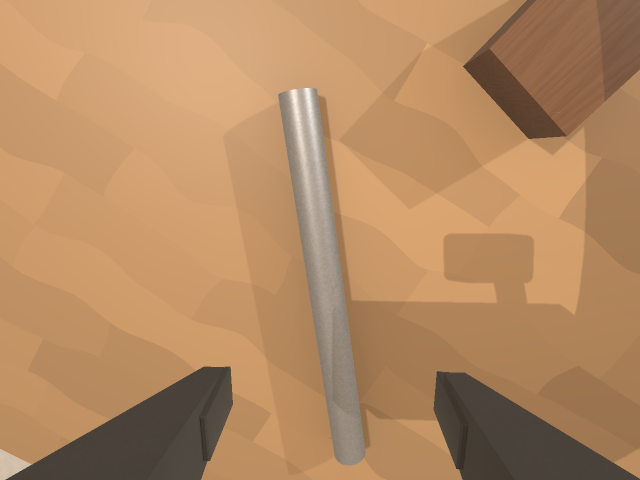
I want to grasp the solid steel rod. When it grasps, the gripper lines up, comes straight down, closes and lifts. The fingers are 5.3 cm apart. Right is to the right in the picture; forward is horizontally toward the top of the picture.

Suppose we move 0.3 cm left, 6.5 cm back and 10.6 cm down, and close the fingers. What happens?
It swings in the fingers, since they grip too far from its center of mass.

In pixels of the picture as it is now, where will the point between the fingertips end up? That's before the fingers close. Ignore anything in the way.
(327, 371)

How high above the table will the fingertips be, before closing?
1.0 cm

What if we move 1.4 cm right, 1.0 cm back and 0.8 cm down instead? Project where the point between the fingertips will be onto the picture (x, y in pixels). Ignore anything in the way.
(381, 400)

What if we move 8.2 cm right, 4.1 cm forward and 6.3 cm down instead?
(541, 201)
